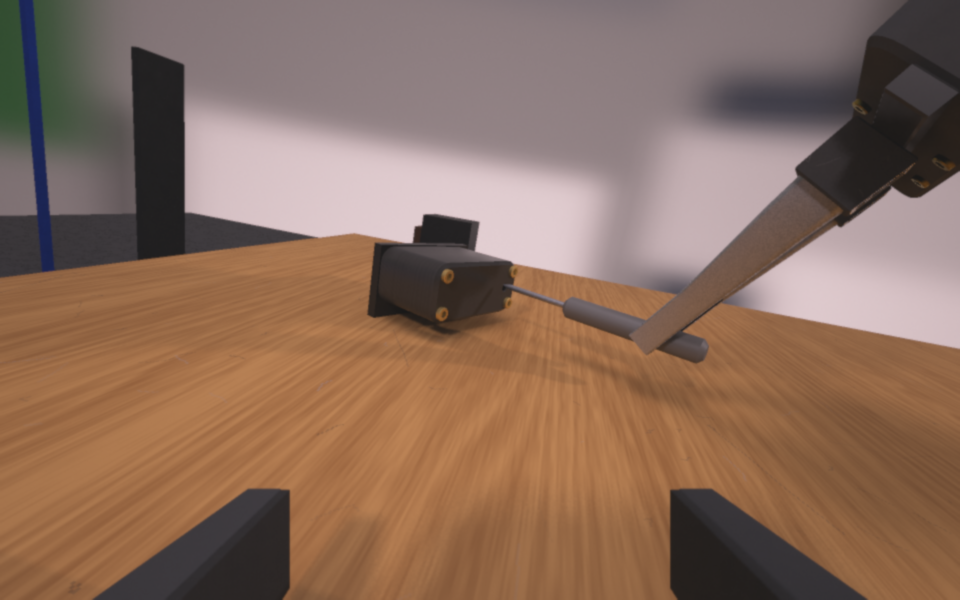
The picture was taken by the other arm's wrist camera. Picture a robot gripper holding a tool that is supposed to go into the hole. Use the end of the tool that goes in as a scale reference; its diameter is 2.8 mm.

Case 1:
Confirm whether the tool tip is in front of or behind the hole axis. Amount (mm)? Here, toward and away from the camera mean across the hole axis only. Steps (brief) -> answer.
Tip at (503, 285), hole at (505, 287)
Gap along the axis ≈ 4.5 mm
Pushed straight in, it lands at (496, 282)
Its miss has a component of 9.5 px toward the viewer
Scale that way ≈ 1.05 px/mm
Offset = 9.5 / 1.05 = 9.0 mm
Answer: In front, 9.0 mm
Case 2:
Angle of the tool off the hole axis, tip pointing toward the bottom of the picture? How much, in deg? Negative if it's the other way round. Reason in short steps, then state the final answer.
Tip at (503, 285)
50 mm back along its center line: (593, 315)
If it were straight, that would be at (593, 313)
The difference has a component of 1.6 px toward the bottom of the picture
At about 2.25 px/mm, that's 1.6 / 2.25 = 0.7 mm
Its tail end leans asin(0.7 / 50) = 1° that way, so its tip points toward the top of the picture
Answer: -1
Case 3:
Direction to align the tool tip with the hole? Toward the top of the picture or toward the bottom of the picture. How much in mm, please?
Down, 0.9 mm
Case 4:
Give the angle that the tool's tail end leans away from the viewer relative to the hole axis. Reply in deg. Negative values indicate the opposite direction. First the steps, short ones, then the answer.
If it were straight, the tool would be seen about 57° from end-on
It's seen about 58° from end-on
Its tail end leans 58 - 57 = 1° away from the viewer, so its tip points toward the viewer
Answer: 1
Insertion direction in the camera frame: [-0.77, -0.27, 0.58]
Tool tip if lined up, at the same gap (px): (511, 289)
